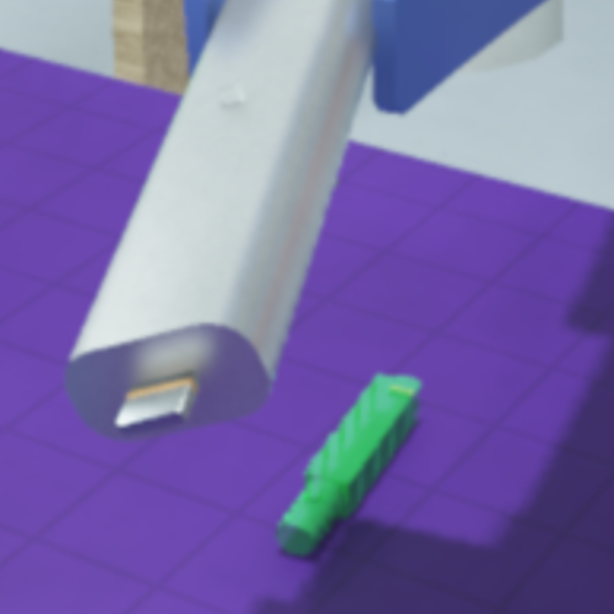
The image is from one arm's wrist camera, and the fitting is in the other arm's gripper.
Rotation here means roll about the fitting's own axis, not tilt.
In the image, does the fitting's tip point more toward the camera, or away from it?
Toward

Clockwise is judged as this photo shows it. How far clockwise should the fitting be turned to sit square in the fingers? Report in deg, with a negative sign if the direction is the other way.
19

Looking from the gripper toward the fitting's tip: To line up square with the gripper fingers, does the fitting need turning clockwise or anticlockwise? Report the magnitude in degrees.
19° anticlockwise

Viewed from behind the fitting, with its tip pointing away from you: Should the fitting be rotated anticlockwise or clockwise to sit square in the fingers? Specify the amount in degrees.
19° anticlockwise
